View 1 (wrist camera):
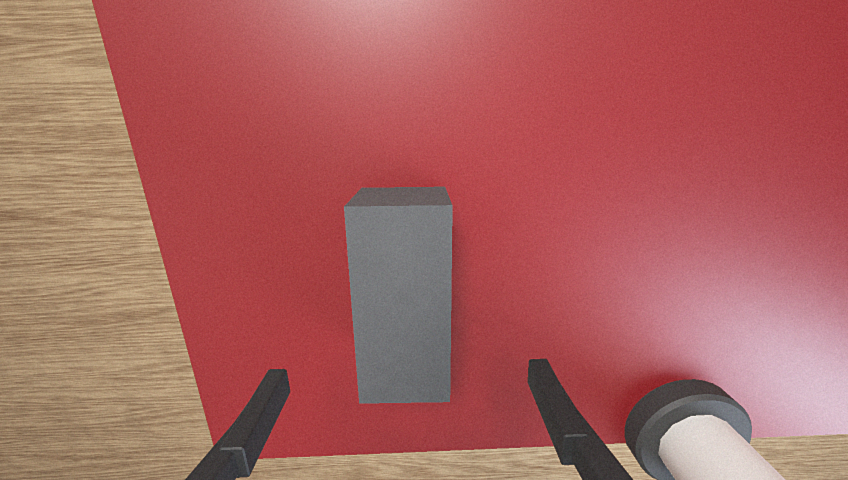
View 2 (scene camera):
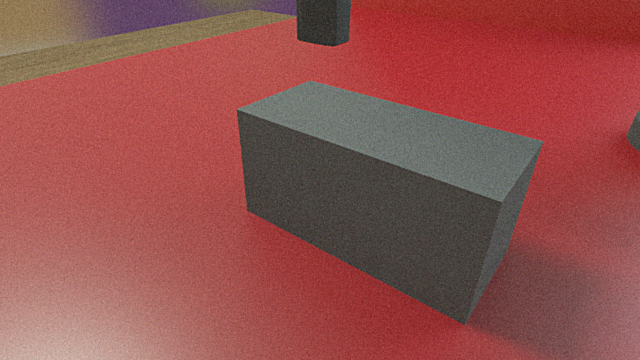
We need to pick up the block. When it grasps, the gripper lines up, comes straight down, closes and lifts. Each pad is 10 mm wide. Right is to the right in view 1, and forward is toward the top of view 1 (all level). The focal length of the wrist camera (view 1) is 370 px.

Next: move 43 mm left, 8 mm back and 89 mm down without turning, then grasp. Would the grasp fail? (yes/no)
yes

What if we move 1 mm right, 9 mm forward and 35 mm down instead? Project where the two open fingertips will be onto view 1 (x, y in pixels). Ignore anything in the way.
(310, 322) and (512, 314)

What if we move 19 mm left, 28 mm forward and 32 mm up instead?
(191, 374) and (504, 362)
